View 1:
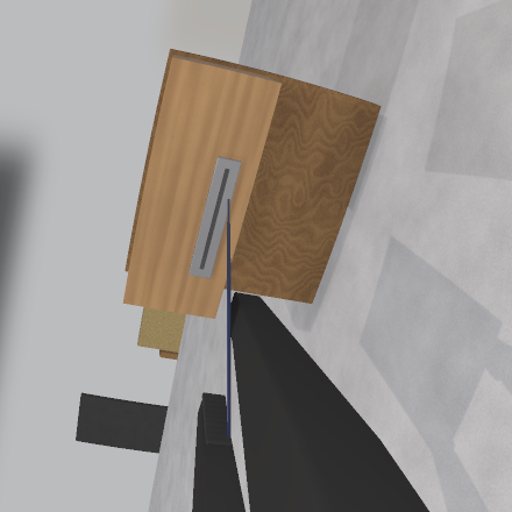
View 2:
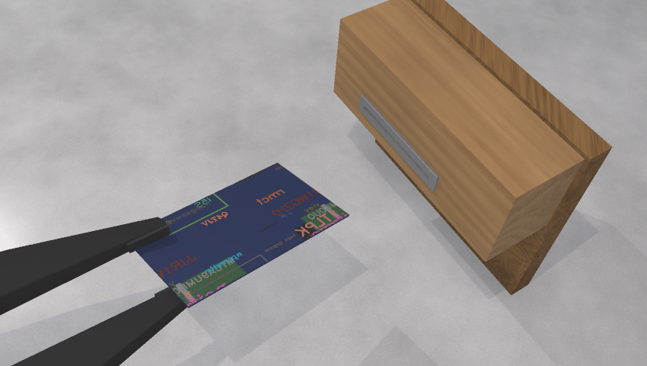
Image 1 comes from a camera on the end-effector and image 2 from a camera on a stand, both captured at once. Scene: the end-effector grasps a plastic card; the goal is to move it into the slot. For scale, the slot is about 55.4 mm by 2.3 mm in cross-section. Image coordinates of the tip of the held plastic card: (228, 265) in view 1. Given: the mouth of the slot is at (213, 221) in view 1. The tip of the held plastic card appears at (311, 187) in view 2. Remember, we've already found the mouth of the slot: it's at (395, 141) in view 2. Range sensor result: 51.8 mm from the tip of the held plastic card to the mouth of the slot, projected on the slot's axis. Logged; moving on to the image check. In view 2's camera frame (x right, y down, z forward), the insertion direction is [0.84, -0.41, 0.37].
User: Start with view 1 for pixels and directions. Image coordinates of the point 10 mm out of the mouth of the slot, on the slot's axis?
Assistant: (215, 228)

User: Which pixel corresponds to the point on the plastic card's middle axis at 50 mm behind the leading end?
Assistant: (228, 319)

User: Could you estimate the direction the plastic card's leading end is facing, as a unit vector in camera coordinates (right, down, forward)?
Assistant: [0.02, -0.32, 0.95]

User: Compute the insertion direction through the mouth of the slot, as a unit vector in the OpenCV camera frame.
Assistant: [-0.08, -0.44, 0.89]

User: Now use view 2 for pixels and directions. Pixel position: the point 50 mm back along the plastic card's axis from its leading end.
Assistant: (225, 232)

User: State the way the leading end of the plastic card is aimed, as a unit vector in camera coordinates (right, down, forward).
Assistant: [0.76, -0.40, 0.52]

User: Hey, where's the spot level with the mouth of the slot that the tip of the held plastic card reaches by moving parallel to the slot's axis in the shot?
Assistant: (397, 146)

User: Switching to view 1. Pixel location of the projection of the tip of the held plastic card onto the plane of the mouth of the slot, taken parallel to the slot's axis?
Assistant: (218, 217)

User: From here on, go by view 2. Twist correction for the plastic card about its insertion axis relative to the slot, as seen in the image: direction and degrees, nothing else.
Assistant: clockwise 14°

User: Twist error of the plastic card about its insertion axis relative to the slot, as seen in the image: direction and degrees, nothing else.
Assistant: counterclockwise 14°

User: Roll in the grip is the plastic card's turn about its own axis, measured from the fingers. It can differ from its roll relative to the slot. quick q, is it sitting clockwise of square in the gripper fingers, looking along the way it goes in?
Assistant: no

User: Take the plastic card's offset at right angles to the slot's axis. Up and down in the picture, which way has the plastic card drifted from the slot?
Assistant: Down

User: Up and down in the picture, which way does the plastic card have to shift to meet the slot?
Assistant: Up

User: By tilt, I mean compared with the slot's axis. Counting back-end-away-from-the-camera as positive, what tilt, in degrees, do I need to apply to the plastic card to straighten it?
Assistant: 10 degrees

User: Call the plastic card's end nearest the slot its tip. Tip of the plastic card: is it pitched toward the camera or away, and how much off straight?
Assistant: Away, 10°

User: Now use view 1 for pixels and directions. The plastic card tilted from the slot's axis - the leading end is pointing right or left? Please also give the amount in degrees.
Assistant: Right, 4 degrees

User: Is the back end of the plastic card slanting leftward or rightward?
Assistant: It slants leftward.
